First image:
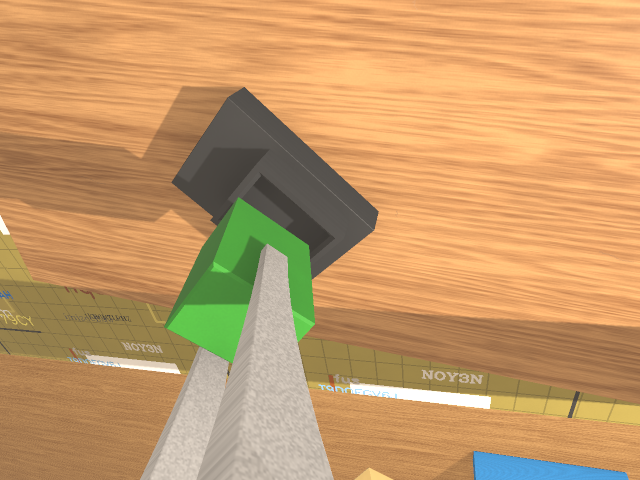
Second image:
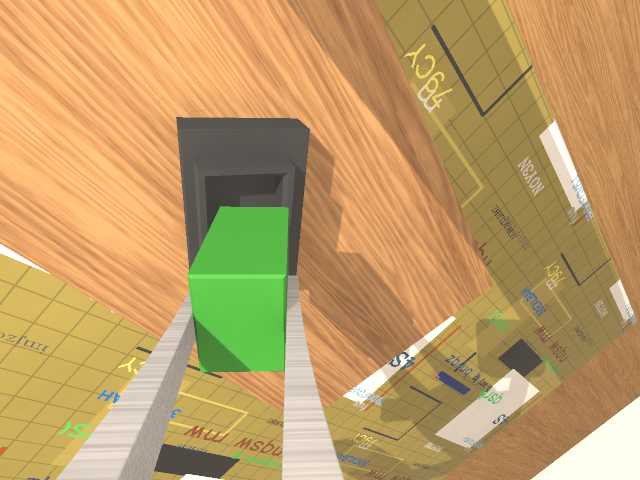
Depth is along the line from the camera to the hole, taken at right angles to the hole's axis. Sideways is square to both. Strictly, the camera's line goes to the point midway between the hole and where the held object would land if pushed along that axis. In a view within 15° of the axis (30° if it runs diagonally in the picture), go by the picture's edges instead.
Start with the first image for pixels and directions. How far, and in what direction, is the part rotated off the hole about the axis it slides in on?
2.9 degrees counterclockwise
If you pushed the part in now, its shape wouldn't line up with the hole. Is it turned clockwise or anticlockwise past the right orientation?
It's turned anticlockwise past it.
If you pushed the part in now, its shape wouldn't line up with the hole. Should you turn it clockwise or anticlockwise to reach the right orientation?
Turn it clockwise.
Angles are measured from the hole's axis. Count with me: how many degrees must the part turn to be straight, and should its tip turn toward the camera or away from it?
16.6 degrees, toward the camera.
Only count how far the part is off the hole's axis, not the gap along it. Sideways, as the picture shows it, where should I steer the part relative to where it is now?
Further right
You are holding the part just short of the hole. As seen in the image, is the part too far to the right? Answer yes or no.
No
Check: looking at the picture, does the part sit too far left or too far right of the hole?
Too far left
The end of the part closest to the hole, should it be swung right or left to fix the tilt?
It should be swung right.
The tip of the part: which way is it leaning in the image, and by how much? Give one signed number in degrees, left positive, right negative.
9.4°
